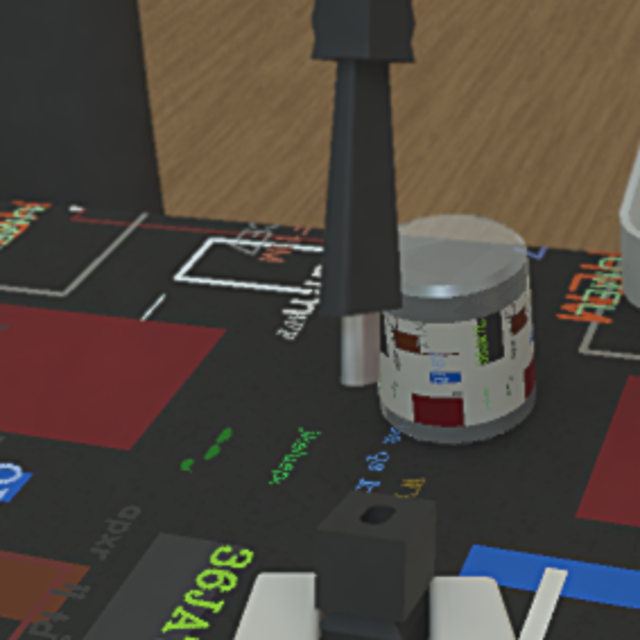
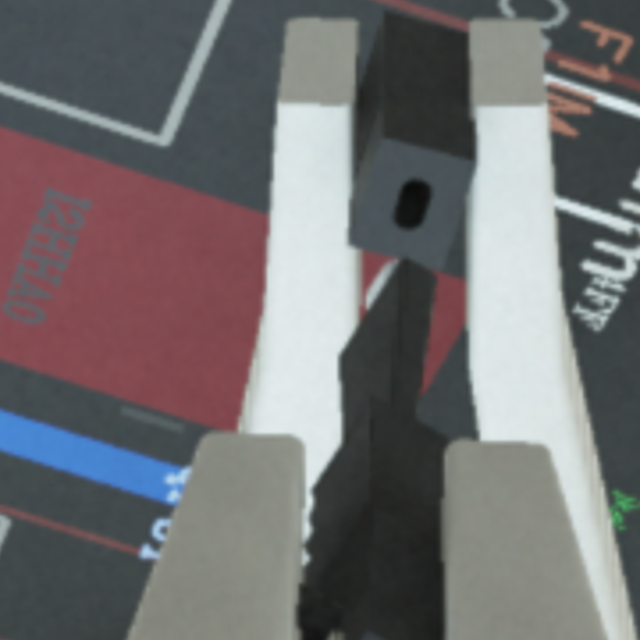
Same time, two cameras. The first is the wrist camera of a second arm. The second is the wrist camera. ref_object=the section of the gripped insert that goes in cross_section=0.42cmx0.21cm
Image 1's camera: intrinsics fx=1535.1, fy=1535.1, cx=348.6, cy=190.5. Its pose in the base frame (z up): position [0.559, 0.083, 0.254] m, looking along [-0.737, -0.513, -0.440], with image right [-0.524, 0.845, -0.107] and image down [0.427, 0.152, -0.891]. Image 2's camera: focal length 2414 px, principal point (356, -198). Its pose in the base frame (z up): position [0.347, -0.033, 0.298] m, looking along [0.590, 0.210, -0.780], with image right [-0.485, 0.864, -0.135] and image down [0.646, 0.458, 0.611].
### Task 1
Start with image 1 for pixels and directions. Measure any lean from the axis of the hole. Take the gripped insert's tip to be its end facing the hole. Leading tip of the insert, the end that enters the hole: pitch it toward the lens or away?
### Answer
Away
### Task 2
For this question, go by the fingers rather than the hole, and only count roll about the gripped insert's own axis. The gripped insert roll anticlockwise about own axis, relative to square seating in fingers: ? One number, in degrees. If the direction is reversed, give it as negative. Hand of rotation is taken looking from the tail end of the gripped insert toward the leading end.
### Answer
-29.2
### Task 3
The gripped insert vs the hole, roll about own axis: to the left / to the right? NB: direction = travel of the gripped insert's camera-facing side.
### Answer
left
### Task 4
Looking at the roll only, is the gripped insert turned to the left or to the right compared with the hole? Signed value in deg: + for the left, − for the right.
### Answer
14.7
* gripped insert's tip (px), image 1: (360, 382)
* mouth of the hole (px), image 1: (377, 514)
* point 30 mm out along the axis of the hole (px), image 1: (386, 161)
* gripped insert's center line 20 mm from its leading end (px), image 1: (362, 141)
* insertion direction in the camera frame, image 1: [-0.02, 0.99, 0.15]
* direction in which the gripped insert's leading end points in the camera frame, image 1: [-0.01, 1.00, 0.02]
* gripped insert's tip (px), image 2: (389, 284)
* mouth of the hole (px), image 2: (412, 204)
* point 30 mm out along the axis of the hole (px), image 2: (414, 438)
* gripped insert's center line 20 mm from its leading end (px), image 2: (382, 414)
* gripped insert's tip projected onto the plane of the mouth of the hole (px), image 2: (389, 204)
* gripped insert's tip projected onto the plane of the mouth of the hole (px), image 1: (357, 513)
